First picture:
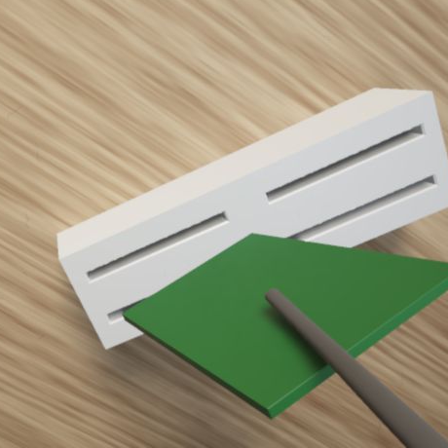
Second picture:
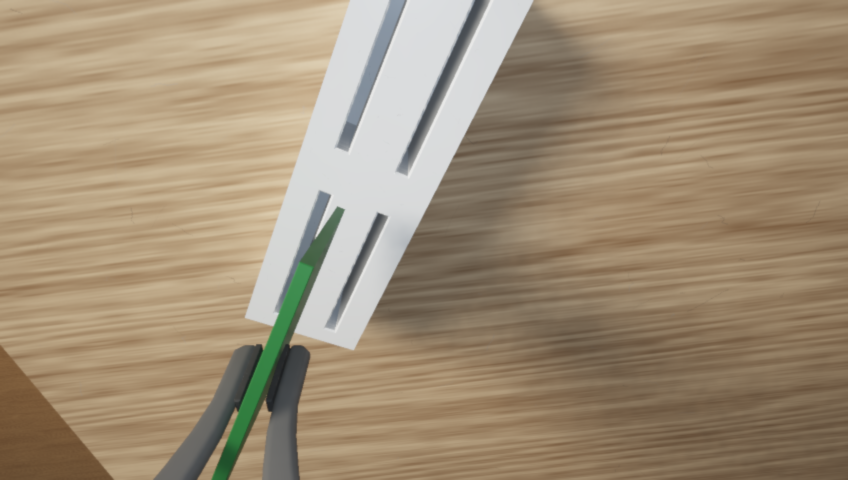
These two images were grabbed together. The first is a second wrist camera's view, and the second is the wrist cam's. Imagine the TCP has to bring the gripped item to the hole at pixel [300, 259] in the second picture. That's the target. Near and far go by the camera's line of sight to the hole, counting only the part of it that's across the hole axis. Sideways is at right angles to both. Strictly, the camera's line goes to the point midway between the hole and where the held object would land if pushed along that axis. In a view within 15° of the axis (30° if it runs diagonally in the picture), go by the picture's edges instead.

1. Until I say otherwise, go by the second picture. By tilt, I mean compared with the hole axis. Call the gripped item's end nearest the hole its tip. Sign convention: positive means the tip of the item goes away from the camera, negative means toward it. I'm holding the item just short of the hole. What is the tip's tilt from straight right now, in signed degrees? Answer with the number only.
20
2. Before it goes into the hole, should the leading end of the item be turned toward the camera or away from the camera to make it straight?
toward
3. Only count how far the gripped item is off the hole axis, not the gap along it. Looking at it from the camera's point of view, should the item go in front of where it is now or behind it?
behind
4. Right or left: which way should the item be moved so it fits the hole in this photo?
left
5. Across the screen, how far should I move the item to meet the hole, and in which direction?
6.2 mm to the left
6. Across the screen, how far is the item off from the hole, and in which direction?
6.2 mm to the right
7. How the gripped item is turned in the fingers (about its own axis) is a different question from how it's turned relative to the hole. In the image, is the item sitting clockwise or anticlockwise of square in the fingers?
clockwise
